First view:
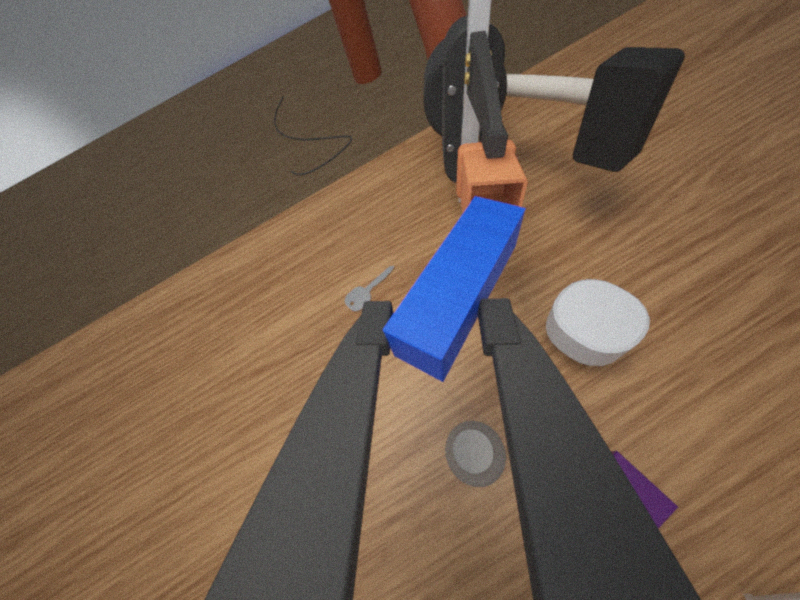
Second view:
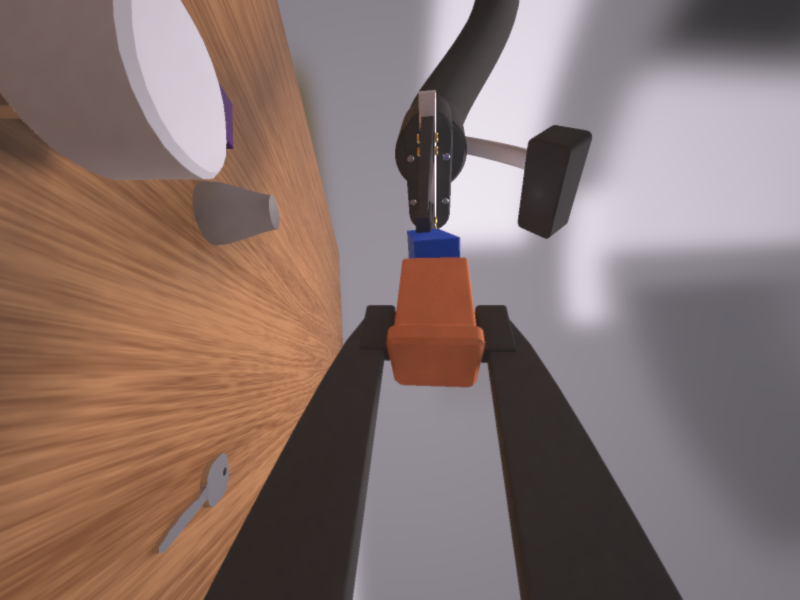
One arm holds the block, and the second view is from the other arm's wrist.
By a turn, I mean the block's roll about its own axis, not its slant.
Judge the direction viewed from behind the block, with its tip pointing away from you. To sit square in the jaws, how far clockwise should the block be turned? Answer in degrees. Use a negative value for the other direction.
2
